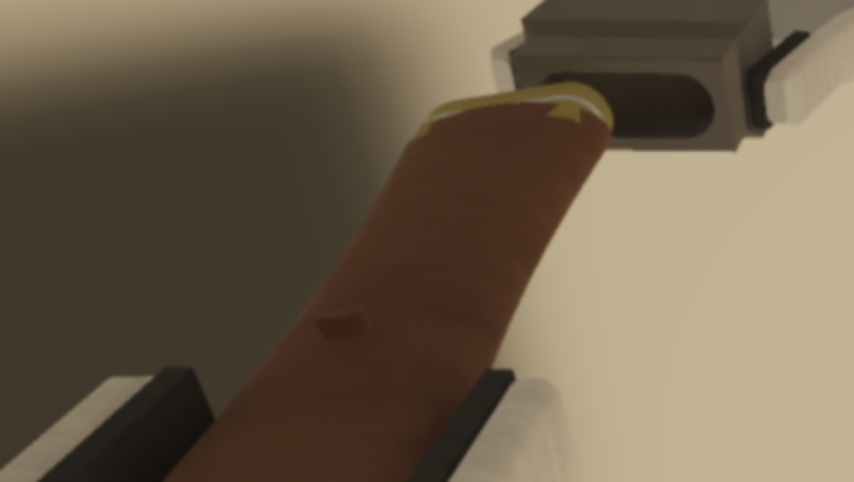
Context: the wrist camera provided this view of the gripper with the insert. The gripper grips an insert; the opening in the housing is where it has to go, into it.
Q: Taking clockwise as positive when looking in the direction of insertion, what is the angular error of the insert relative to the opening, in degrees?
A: -8°
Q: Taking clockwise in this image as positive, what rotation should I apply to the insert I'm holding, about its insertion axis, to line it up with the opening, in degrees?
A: +8°
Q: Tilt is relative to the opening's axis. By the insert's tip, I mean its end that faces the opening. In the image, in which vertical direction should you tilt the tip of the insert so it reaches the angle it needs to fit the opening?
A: Down
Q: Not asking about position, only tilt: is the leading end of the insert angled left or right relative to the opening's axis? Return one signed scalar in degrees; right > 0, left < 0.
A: -4
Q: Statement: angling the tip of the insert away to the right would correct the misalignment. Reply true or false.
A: true
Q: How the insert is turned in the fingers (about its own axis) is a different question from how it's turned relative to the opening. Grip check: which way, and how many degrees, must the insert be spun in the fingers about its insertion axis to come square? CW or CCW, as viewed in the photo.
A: CW 8°
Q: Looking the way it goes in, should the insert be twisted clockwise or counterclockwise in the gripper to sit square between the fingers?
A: It should be twisted clockwise in the gripper.
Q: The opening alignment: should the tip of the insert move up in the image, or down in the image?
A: down
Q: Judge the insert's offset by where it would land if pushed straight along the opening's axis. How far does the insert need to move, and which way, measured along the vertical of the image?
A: 1 mm toward the bottom
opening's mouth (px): [625, 105]
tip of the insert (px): [523, 121]
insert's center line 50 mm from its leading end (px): [373, 373]
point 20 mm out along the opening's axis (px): [574, 169]
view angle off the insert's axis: 28°
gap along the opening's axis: 7 mm
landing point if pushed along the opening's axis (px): [542, 100]
